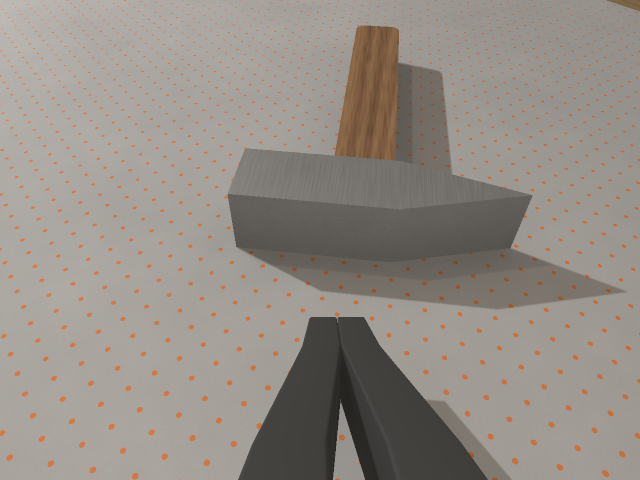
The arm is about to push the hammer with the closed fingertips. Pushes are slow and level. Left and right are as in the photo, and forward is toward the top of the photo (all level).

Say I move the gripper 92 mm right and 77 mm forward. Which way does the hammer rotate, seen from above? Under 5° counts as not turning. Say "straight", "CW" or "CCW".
CCW

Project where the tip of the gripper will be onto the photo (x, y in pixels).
(535, 197)

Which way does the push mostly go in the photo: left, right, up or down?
right

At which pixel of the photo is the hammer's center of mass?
(352, 197)

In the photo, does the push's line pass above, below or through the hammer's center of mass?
Below it

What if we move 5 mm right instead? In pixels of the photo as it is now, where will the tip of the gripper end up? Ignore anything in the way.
(351, 343)

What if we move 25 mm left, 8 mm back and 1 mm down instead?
(261, 365)

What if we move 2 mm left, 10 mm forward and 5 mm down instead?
(330, 327)

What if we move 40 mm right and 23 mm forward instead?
(441, 290)

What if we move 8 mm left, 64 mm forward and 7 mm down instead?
(315, 225)
